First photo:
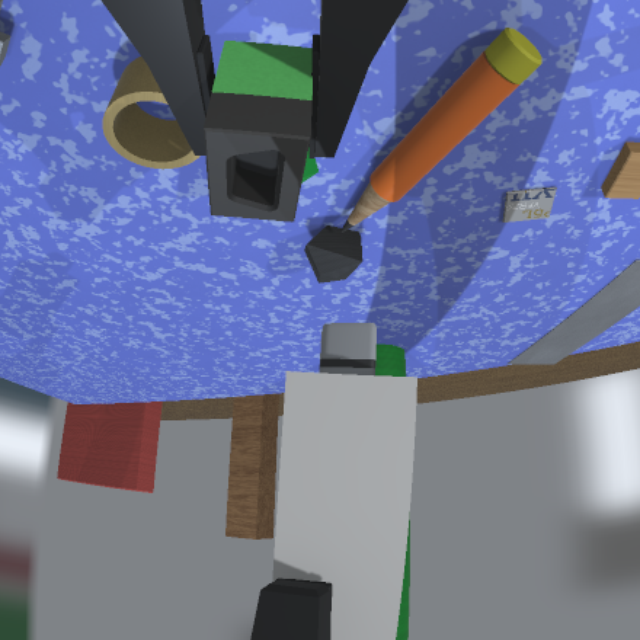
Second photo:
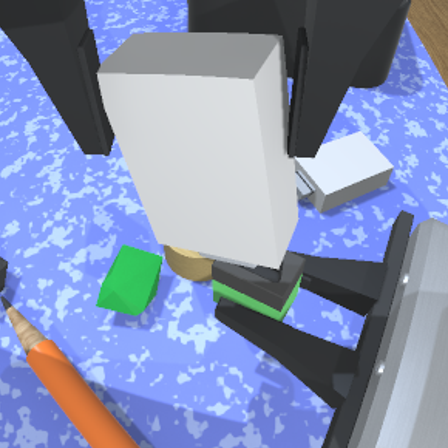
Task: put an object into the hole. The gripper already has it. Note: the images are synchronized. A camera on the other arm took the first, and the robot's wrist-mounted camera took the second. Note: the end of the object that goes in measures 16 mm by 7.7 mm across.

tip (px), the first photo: (346, 330)
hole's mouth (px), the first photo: (254, 181)
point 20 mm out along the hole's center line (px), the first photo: (242, 285)
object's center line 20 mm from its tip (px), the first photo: (339, 460)
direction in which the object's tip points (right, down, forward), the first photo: [0.06, -0.97, 0.24]
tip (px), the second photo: (232, 251)
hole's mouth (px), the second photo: (259, 261)
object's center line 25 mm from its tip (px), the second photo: (215, 179)
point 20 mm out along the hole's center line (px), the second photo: (262, 222)
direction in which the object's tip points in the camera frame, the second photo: [0.16, 0.56, 0.81]
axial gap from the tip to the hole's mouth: 26 mm
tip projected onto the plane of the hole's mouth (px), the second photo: (231, 300)
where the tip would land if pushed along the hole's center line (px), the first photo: (345, 193)

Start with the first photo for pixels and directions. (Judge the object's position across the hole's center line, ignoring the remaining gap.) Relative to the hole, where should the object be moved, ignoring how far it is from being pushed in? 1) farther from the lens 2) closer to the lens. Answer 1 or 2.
2

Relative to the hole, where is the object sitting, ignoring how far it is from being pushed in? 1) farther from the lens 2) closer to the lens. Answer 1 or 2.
1

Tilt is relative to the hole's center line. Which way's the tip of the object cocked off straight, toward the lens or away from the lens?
Toward

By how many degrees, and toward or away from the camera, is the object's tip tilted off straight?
10 degrees, toward the camera.

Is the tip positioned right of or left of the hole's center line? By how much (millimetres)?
16 mm right

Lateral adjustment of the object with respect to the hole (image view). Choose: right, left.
Left

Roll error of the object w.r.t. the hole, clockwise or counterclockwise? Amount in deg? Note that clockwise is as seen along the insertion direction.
8 degrees counterclockwise
